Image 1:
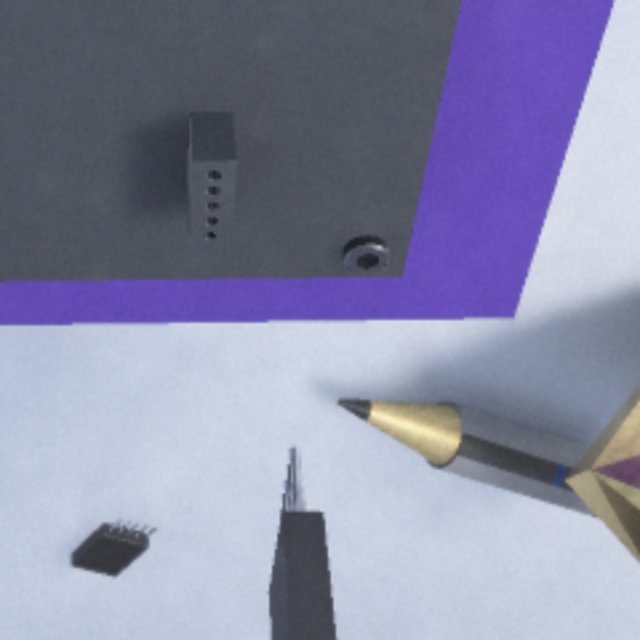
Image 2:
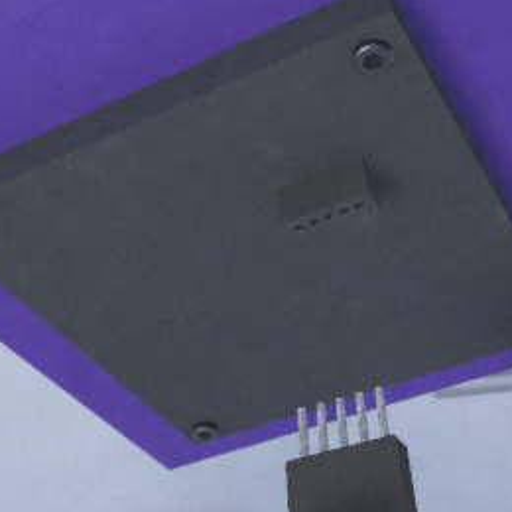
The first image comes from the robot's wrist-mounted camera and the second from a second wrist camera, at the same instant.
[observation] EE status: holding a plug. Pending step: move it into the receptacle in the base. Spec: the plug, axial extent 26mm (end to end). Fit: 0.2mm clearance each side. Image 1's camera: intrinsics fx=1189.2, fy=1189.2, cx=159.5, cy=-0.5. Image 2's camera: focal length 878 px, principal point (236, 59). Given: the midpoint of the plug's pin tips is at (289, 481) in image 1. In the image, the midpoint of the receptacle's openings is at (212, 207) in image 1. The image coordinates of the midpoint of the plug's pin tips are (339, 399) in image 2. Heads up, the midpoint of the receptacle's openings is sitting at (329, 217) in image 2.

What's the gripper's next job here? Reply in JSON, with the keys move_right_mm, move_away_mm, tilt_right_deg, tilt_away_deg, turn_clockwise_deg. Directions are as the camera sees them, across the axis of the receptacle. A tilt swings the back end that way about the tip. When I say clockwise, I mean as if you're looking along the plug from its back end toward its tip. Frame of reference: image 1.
{"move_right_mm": -5.2, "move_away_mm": -0.7, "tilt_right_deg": 2, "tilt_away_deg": 1, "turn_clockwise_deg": -1}
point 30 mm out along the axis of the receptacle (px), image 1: (229, 456)
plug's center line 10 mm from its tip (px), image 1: (298, 591)
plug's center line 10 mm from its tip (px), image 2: (348, 484)
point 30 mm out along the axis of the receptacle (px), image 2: (354, 401)
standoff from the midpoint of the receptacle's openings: 32.4 mm
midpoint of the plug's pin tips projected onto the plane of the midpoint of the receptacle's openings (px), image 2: (315, 197)
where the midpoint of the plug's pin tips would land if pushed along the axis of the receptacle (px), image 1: (259, 207)
